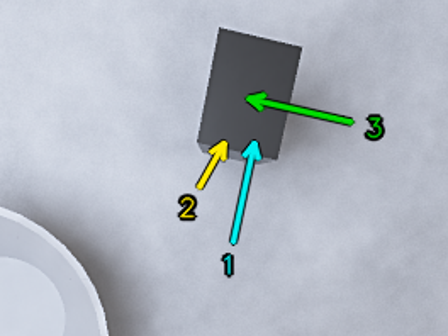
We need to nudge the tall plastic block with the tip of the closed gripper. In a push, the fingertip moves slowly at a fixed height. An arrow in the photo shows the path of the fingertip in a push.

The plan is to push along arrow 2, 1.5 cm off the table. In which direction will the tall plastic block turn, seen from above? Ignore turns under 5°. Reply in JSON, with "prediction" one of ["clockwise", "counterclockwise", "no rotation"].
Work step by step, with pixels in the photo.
The push goes from (199, 186) to (224, 143).
In the photo, it goes mostly up.
The center of mass is at (242, 110). Projected to the push's height, it's at (238, 118).
The push's line passes through the center of mass.
Pushing up, through the center of mass, slides it with almost no turn.
Answer: {"prediction": "no rotation"}
